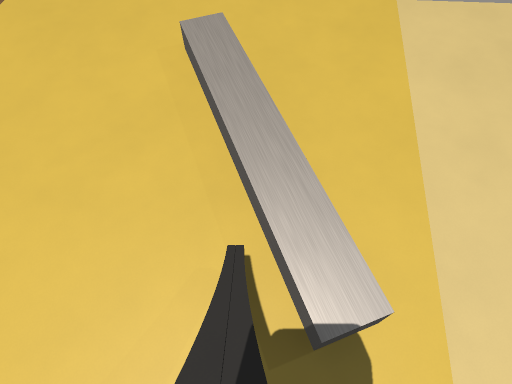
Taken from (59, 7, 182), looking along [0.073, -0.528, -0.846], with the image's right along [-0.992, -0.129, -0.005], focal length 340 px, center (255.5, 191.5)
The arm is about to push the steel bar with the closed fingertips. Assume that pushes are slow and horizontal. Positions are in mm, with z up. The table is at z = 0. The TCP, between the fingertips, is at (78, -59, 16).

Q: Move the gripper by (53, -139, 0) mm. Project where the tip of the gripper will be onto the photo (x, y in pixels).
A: (196, 70)

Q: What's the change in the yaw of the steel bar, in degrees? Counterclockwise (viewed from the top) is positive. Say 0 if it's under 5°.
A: 0
